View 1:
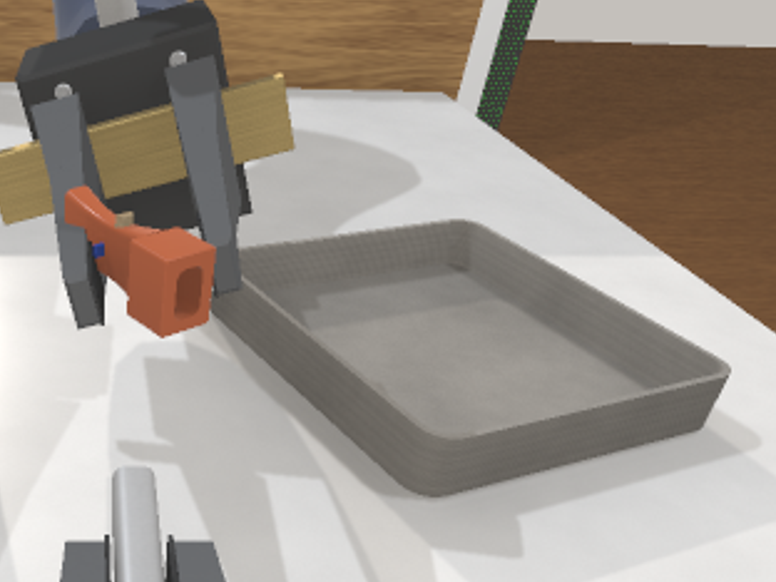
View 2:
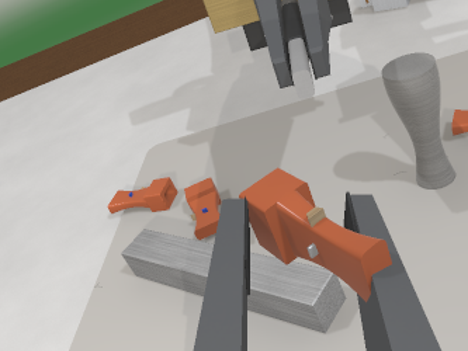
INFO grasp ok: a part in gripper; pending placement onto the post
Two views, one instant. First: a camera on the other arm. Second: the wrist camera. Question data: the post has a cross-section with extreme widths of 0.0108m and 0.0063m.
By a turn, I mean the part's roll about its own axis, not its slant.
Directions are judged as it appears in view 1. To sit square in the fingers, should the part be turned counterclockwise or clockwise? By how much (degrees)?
20 deg counterclockwise
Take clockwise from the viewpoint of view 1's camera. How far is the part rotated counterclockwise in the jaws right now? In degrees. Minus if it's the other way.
-20
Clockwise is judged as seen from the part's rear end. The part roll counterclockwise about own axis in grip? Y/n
Yes
